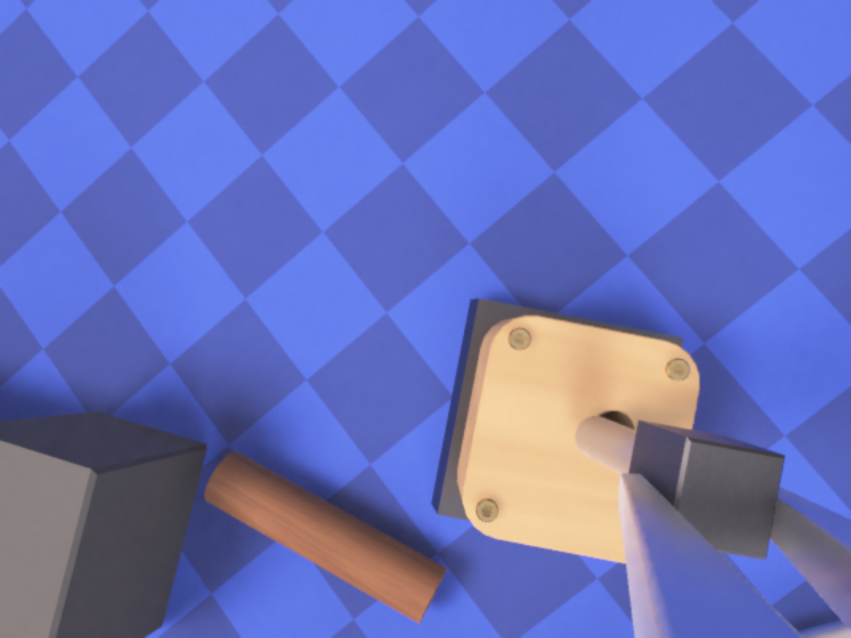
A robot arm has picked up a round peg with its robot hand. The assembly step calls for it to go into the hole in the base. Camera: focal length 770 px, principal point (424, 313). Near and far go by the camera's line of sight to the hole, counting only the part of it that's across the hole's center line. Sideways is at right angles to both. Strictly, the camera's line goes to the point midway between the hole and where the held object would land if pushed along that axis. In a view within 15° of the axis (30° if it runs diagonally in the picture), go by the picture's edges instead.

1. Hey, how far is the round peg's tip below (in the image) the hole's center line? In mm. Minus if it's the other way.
2.7
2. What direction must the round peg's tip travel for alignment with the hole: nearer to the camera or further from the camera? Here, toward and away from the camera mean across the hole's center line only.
Further
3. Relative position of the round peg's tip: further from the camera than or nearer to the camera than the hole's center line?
Nearer
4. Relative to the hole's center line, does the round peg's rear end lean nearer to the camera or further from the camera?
Further
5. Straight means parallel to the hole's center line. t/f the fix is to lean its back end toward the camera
true
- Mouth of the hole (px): (614, 431)
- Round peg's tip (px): (594, 436)
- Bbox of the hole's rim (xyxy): [594, 410, 635, 452]
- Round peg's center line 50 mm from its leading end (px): (721, 496)
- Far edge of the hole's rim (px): (633, 441)
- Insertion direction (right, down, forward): [-0.01, 0.03, 1.00]
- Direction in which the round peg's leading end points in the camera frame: [-0.13, -0.01, 0.99]
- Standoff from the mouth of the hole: 3.4 mm
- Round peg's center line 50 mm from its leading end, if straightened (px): (679, 485)
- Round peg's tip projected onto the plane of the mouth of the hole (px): (591, 434)
